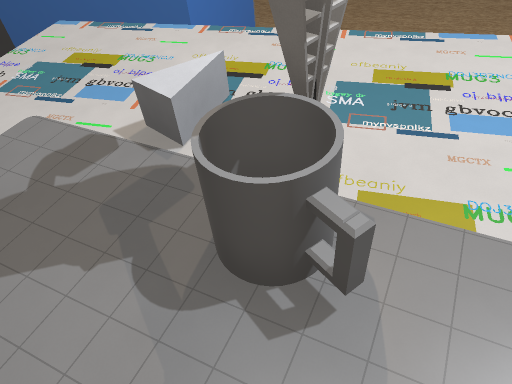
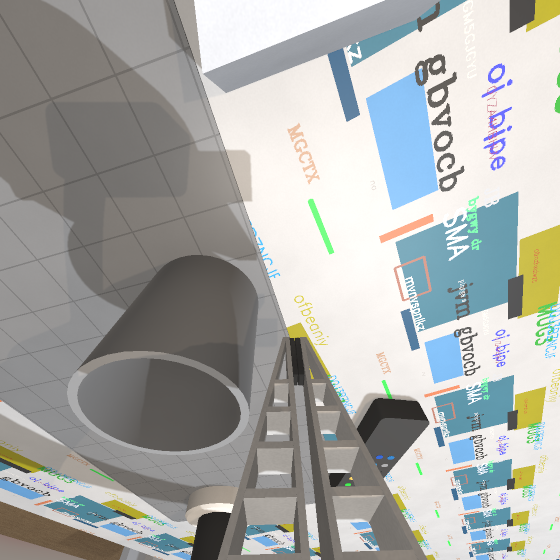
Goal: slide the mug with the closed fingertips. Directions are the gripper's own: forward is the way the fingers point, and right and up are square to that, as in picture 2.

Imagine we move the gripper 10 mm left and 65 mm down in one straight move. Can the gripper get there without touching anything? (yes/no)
yes
